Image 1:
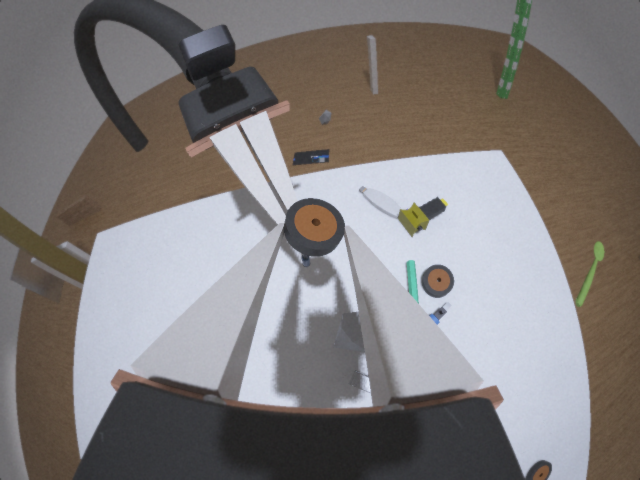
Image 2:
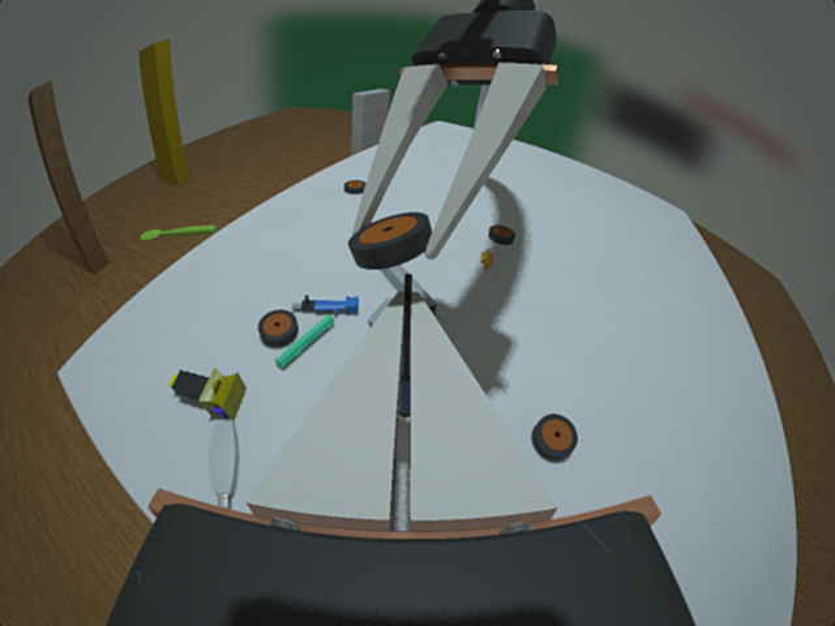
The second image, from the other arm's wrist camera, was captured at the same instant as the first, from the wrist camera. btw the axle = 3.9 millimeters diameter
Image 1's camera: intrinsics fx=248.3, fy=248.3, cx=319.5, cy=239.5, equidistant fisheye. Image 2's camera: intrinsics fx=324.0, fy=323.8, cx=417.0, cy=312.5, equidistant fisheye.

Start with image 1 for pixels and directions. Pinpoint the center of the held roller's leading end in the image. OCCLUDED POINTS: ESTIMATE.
[312, 230]
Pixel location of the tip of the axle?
[302, 237]
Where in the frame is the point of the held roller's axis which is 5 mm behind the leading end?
[314, 226]
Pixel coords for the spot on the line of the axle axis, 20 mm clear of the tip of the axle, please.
[301, 228]
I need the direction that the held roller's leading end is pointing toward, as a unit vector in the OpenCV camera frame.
[-0.24, 0.49, 0.84]
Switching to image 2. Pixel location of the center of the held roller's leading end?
[394, 249]
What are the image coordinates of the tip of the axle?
[408, 275]
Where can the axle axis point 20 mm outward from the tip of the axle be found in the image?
[409, 232]
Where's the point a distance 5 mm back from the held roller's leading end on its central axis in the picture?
[391, 239]
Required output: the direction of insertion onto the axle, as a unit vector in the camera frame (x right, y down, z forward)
[-0.04, 0.86, 0.51]
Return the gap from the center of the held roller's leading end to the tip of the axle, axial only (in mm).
12 mm
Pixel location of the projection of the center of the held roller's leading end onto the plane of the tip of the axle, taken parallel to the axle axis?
[394, 272]
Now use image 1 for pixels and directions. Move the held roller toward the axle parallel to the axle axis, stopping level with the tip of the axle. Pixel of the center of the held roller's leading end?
[312, 236]
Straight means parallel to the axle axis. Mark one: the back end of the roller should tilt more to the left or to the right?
left
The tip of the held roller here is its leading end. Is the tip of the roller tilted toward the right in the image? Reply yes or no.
no
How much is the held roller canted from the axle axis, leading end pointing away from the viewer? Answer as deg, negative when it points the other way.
-12.4
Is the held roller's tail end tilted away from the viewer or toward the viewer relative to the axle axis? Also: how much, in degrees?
Away, 12.4°
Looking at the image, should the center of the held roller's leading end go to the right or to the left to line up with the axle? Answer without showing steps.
Left
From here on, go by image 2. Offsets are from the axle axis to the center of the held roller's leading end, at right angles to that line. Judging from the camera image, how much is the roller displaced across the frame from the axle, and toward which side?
6 mm toward the left
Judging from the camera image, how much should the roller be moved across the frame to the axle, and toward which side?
6 mm toward the right
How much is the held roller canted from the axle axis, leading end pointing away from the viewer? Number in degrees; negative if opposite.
4.8
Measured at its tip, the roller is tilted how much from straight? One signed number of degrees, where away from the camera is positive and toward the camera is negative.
+4.8°
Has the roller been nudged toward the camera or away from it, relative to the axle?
Away from it
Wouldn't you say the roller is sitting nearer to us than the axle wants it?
No
